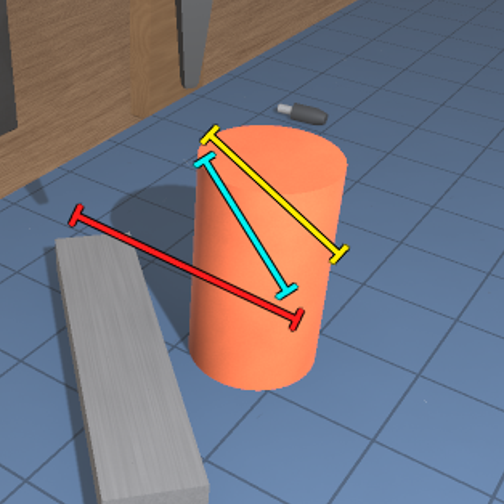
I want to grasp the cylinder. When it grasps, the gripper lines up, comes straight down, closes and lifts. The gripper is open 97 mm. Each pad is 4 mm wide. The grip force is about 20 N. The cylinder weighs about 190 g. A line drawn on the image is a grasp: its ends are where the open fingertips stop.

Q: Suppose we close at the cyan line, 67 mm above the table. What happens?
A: It's held firmly, and lifts cleanly.
